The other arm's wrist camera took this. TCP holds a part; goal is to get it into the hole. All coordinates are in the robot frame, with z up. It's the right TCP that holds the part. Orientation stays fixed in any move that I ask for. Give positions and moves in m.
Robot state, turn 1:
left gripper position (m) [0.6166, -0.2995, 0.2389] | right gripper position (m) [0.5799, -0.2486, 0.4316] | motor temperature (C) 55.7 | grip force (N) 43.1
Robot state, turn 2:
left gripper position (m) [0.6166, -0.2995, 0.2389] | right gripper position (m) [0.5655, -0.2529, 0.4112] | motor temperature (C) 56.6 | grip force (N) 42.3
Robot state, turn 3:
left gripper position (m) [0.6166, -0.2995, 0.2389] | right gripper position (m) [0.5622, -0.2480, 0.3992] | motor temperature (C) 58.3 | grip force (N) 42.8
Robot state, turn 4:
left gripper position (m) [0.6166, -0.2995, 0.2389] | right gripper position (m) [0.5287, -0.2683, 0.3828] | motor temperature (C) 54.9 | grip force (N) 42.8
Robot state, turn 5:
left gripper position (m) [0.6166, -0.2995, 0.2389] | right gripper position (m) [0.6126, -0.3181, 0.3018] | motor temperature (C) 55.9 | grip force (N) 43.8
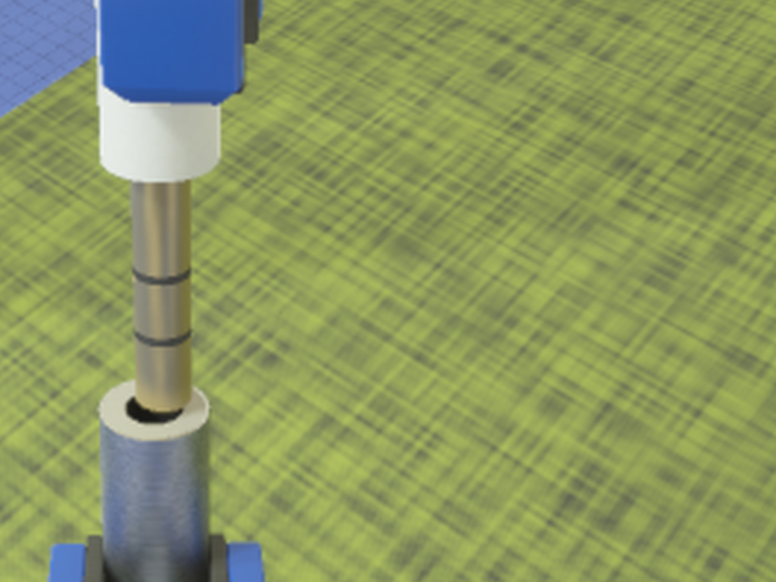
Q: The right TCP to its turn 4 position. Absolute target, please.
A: [0.5287, -0.2683, 0.3828]
